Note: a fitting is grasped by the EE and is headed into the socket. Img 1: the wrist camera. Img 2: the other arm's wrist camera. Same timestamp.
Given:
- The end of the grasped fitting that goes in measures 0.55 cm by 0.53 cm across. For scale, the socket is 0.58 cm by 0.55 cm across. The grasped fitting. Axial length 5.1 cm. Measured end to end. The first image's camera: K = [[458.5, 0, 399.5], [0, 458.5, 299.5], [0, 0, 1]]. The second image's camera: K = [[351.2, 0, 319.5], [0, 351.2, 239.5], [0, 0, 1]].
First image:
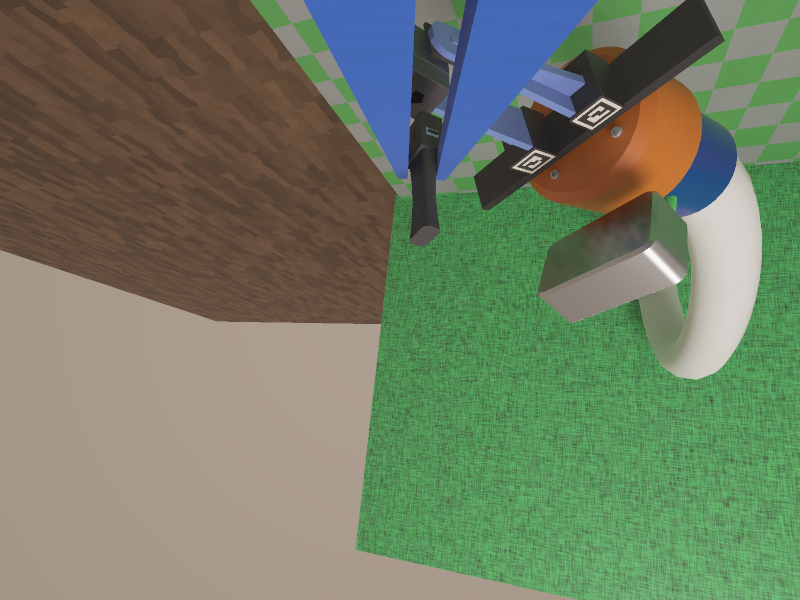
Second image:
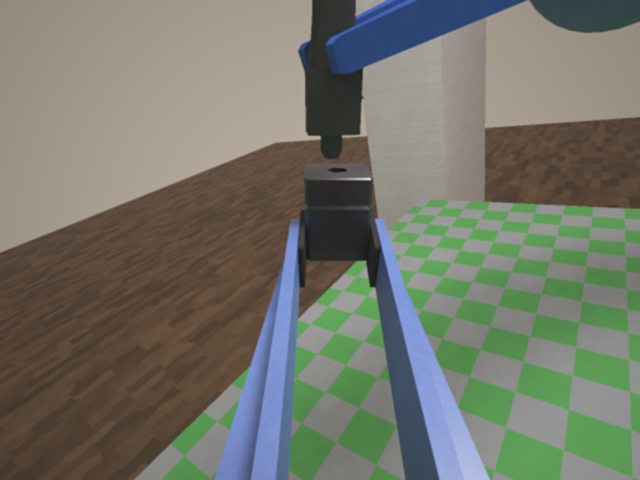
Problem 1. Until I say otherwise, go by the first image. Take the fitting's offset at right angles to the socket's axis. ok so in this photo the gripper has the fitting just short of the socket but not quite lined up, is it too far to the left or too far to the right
too far to the right

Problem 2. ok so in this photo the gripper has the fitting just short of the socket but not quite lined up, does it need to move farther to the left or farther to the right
farther to the left

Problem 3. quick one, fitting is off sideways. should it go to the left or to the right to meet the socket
to the left

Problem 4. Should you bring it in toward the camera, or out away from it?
In toward the camera

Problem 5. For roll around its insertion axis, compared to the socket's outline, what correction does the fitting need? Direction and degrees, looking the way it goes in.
Clockwise 7°

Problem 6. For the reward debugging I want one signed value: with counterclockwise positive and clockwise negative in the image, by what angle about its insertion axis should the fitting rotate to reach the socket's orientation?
-7°
